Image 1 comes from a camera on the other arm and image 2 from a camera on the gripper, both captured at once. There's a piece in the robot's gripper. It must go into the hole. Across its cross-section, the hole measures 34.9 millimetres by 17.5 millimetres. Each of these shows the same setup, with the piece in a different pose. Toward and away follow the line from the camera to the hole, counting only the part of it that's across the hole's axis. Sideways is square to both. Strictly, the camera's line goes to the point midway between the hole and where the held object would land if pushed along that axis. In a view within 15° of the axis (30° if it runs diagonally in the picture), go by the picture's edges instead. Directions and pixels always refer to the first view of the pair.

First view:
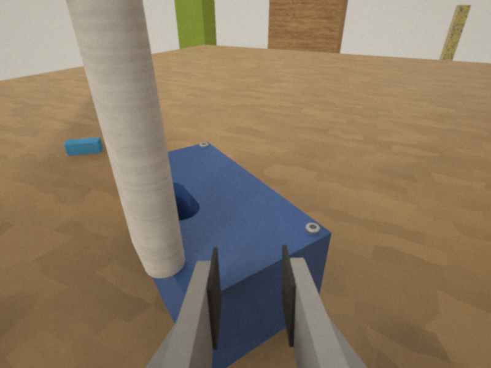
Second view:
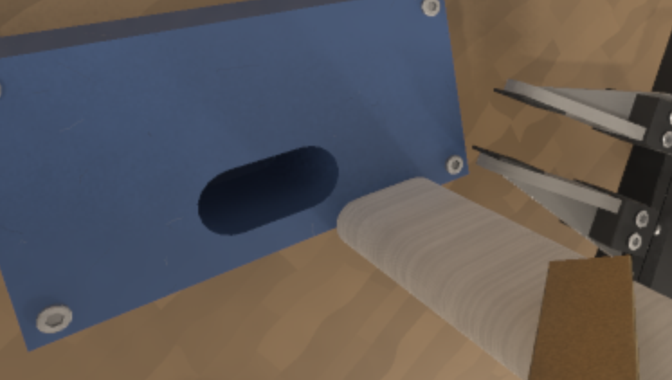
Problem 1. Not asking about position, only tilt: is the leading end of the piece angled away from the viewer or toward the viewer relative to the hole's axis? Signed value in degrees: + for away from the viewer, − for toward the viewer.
-1.6
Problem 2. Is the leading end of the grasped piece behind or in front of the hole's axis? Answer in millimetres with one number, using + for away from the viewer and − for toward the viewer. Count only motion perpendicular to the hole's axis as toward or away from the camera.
-32.6
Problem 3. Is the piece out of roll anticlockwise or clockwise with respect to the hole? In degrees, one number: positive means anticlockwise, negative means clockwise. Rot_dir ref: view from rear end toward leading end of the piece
0.0
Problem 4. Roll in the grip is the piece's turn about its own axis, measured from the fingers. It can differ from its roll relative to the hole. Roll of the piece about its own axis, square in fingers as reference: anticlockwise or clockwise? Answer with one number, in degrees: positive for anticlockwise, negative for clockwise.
0.0
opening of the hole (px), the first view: [173, 199]

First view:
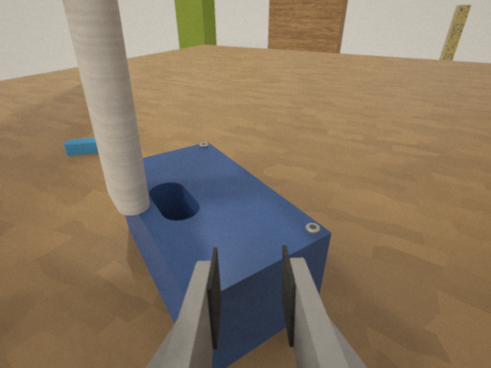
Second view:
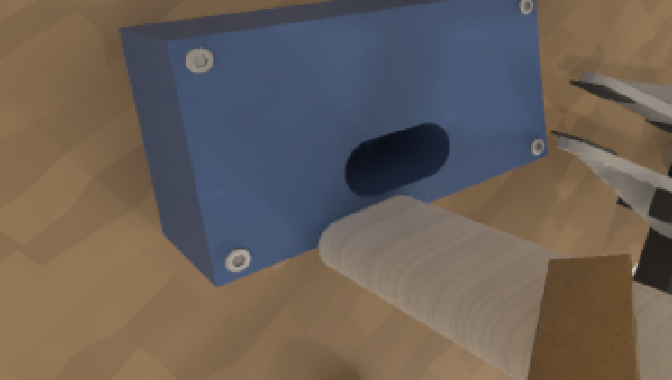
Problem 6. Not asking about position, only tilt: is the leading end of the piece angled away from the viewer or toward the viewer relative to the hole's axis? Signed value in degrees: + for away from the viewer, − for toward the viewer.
-0.3
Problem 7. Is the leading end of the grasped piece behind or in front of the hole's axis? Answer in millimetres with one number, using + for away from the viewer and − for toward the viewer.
8.6
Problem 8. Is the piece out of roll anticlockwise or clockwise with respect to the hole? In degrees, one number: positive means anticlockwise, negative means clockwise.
2.4
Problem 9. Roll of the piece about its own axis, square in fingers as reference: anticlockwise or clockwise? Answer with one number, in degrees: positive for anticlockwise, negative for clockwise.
0.3
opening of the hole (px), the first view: [173, 199]

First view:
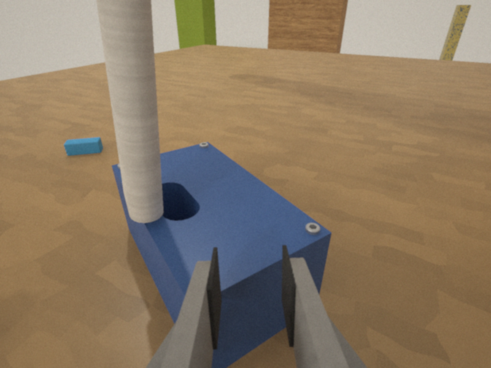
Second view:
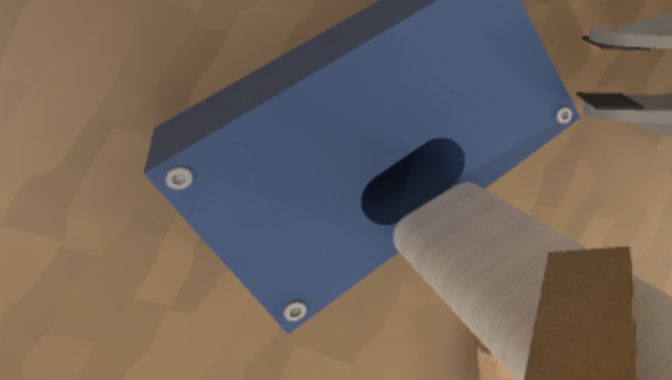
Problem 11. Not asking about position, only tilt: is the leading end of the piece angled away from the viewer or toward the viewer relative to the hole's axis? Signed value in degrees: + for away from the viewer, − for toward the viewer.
2.8
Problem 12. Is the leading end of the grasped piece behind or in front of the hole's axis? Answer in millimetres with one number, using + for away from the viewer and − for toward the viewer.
-3.0
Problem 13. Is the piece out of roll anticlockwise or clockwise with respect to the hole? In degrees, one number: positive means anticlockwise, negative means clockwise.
-6.8
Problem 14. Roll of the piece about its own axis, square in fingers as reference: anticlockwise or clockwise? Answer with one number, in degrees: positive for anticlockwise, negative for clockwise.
15.0
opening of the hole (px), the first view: [173, 199]

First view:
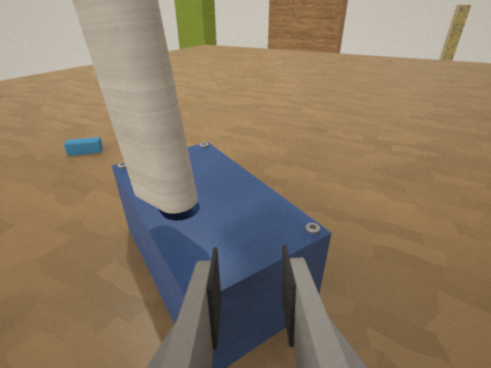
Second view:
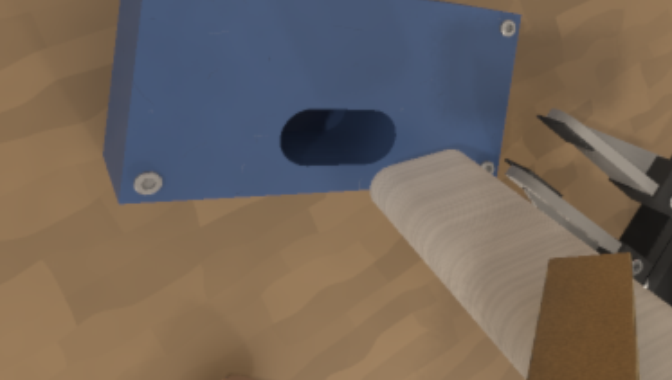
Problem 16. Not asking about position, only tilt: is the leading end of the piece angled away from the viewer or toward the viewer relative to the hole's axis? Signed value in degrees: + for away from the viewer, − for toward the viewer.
-3.0
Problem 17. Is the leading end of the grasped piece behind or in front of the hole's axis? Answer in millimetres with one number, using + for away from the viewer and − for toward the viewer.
-21.3
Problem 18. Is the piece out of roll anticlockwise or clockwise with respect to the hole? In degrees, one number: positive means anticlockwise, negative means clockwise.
16.2
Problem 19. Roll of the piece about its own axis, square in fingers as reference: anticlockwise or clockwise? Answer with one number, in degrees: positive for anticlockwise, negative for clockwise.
-1.0
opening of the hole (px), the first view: [173, 199]

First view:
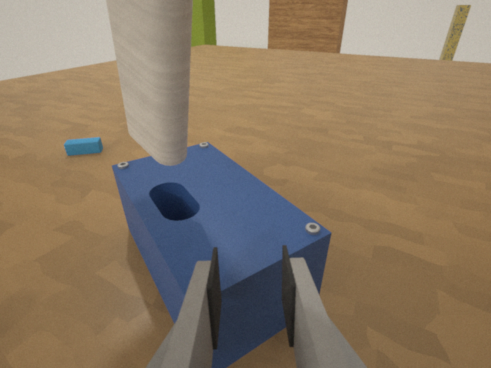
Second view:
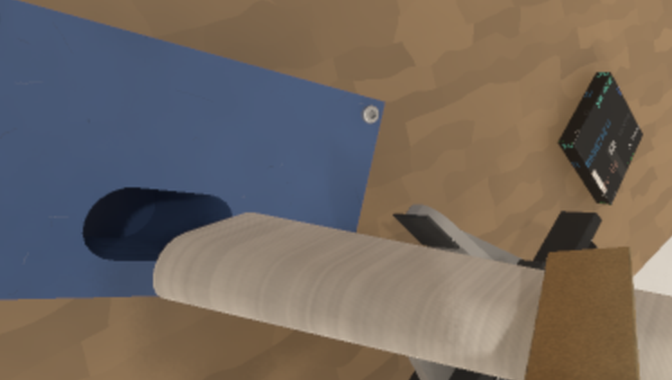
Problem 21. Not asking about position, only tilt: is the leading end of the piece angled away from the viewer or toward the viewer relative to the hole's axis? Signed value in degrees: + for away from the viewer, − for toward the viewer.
22.1
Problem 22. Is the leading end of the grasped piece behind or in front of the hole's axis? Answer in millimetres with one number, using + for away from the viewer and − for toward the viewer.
1.9
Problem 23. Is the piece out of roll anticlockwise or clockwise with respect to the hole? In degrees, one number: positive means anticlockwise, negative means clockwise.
15.1
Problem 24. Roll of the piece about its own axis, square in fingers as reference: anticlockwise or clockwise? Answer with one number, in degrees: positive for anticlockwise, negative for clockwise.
-13.5
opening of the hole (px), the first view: [173, 199]

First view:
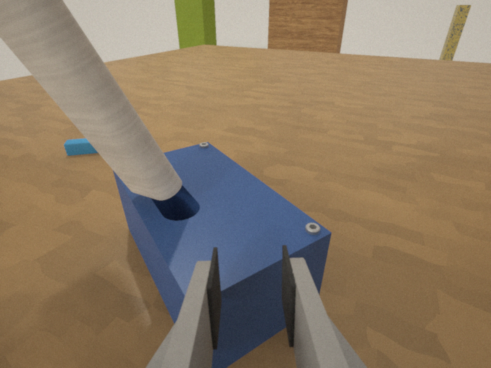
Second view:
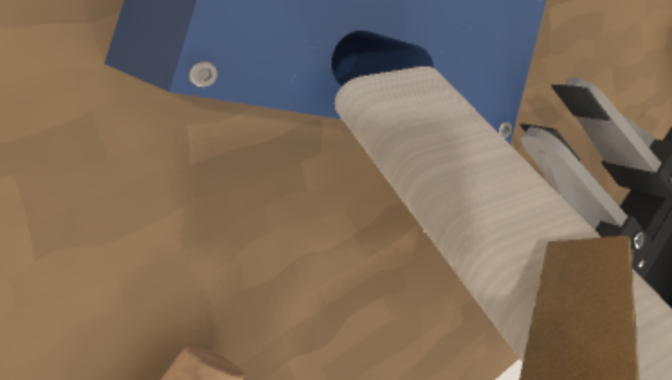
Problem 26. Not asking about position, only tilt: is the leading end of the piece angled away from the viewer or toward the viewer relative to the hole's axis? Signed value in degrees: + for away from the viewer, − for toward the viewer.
5.7
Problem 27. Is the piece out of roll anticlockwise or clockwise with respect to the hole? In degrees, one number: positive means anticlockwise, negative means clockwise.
23.6
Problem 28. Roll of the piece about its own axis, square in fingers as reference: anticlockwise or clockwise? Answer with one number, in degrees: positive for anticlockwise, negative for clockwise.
-4.7
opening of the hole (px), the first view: [173, 199]
